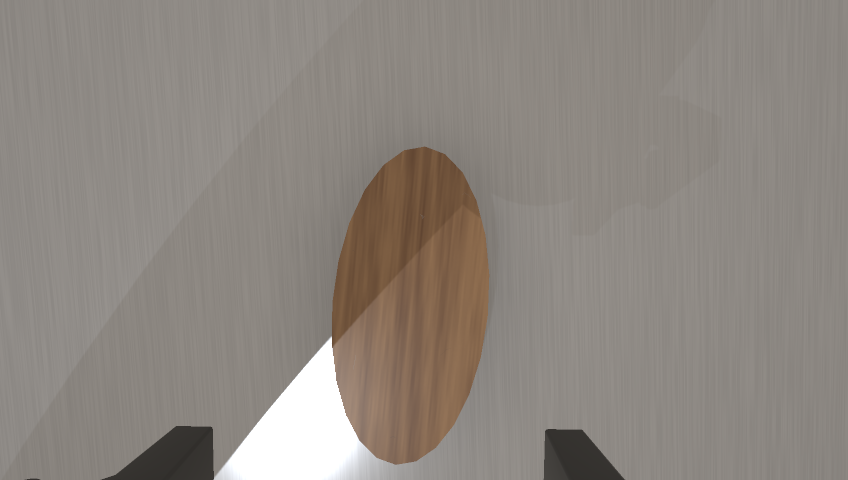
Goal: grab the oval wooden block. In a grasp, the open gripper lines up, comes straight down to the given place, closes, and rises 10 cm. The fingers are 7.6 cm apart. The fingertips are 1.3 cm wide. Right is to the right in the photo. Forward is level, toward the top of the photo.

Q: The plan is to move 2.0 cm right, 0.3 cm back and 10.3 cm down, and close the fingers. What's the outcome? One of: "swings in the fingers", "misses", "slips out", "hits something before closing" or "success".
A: hits something before closing

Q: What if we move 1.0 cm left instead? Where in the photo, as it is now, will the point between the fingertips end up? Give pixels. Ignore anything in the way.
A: [334, 455]

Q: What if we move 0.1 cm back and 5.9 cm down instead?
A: [392, 379]

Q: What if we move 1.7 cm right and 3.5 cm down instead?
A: [446, 401]

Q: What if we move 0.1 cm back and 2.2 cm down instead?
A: [385, 422]

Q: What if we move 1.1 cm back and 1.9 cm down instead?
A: [384, 465]

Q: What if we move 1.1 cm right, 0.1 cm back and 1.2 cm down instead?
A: [425, 438]

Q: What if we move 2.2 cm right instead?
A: [474, 455]
